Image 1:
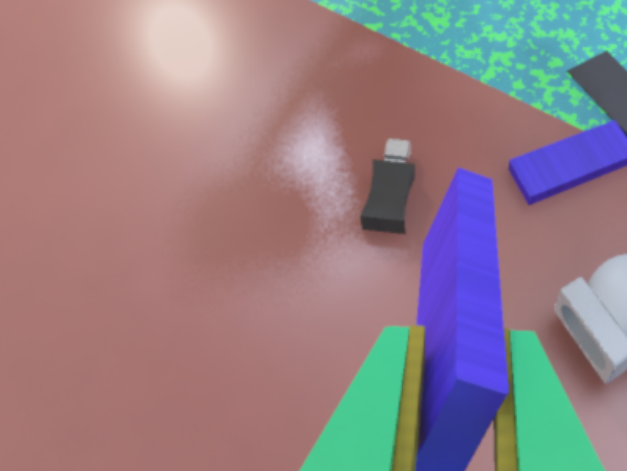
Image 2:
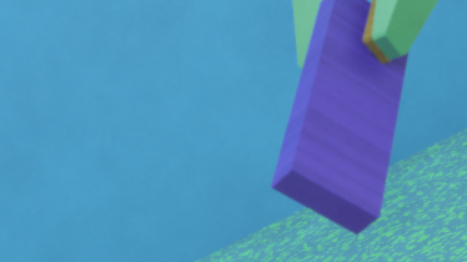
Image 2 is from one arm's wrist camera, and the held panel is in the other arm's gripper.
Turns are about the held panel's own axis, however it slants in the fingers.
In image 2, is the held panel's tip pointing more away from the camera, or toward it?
toward
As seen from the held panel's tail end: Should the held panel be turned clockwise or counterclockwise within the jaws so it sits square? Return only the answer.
counterclockwise
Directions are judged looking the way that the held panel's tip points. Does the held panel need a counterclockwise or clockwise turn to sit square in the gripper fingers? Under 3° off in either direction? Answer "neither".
counterclockwise
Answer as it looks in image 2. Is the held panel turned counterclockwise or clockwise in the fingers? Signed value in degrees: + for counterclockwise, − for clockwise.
20
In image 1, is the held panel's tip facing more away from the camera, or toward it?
away
